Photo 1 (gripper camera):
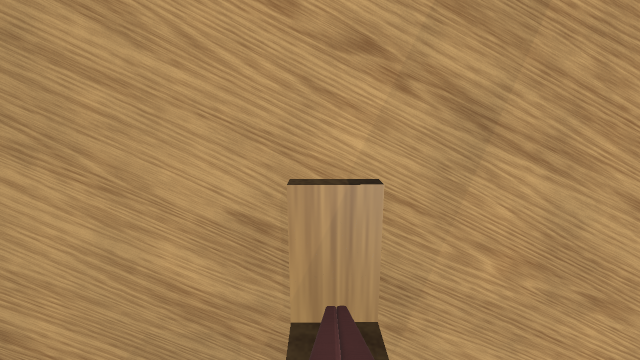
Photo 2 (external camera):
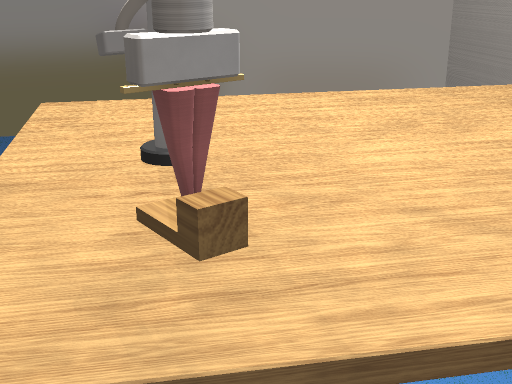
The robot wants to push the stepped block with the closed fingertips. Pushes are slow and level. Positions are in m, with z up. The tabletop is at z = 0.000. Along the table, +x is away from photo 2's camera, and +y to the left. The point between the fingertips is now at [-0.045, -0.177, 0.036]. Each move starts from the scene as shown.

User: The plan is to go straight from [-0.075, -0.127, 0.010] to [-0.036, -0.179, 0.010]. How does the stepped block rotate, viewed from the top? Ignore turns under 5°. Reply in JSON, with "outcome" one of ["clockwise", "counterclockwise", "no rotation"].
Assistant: {"outcome": "clockwise"}

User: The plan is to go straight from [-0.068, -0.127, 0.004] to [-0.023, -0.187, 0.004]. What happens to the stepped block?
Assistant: It slides, and turns clockwise by about 45° (seen from above).

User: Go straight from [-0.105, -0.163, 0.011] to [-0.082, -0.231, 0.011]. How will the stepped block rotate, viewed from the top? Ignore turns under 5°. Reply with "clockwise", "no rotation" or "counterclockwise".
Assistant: counterclockwise
